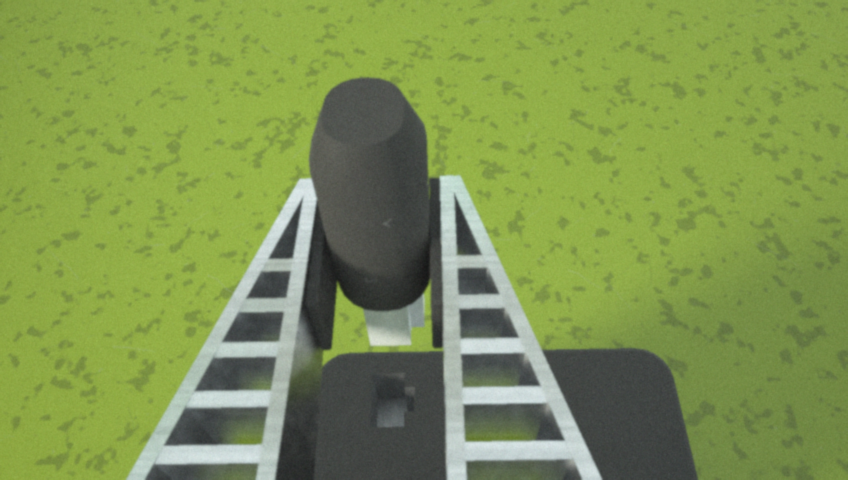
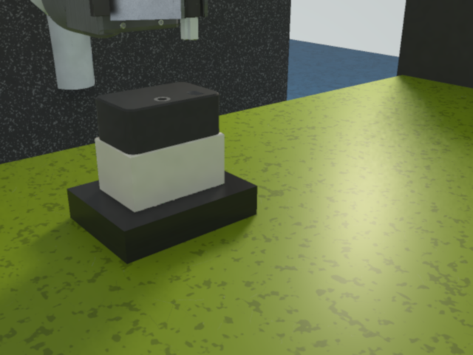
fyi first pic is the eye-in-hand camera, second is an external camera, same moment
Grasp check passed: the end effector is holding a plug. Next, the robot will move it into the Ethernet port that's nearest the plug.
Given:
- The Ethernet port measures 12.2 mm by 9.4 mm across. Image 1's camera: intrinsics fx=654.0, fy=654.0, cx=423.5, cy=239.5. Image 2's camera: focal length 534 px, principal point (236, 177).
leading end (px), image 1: (391, 314)
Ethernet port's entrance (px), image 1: (387, 399)
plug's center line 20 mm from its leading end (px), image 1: (382, 247)
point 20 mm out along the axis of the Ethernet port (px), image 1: (380, 360)
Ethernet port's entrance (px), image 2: (195, 92)
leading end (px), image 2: (189, 38)
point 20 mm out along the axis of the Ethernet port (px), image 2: (194, 65)
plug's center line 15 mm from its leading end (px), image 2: (189, 16)
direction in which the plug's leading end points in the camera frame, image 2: [-0.01, 0.92, 0.39]
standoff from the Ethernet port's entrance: 39 mm
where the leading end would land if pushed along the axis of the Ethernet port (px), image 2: (191, 93)
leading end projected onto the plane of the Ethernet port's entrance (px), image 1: (404, 402)
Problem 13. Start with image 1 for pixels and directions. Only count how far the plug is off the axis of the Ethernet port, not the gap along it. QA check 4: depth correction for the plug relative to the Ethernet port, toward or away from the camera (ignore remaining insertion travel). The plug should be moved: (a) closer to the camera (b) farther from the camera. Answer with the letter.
b
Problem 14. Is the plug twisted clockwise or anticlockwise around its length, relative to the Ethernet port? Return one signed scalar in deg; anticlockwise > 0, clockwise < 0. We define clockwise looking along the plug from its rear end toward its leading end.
0
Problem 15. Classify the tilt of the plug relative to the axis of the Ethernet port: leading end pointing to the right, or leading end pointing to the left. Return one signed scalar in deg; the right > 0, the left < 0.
0
